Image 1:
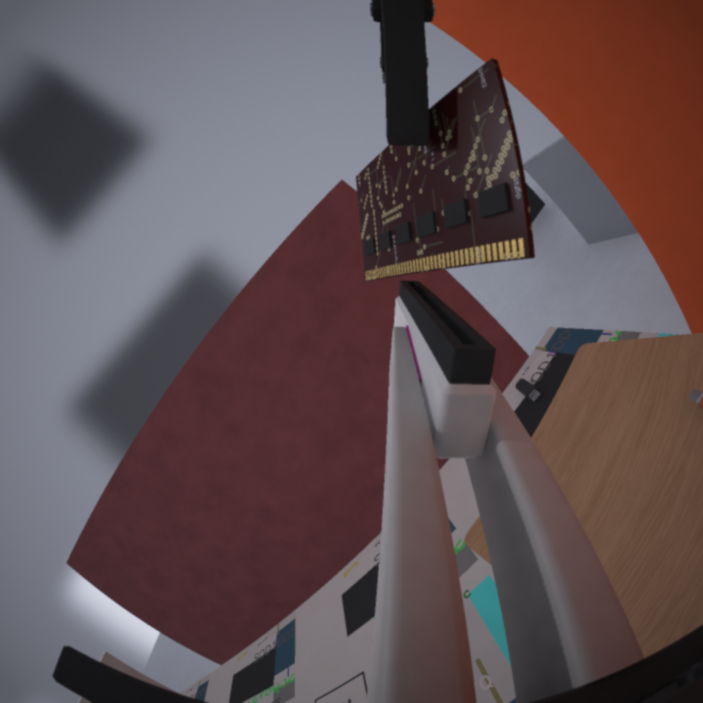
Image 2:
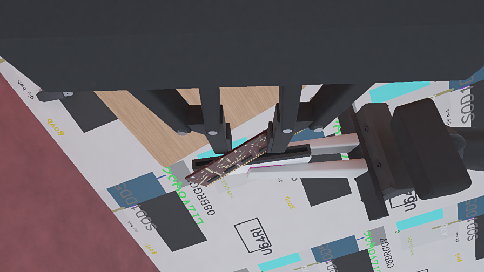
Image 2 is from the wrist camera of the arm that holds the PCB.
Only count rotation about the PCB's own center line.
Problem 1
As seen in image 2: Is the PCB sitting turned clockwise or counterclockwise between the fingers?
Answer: Counterclockwise

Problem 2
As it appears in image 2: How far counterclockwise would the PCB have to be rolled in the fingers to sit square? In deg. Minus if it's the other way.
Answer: -27.8

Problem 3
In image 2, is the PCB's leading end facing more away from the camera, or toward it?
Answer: Away
